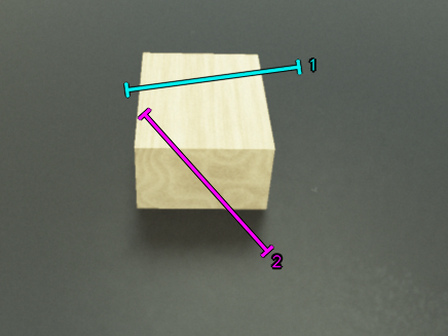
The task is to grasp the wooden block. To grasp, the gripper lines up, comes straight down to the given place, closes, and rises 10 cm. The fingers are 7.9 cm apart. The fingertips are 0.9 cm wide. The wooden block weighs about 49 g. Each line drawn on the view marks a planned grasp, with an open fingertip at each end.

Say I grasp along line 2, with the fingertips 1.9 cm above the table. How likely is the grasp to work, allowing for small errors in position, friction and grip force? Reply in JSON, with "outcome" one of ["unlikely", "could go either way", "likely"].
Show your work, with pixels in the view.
Open fingertips: (144, 114) and (267, 251)
Way in: a finger hits the wooden block at (153, 90).
Answer: {"outcome": "unlikely"}
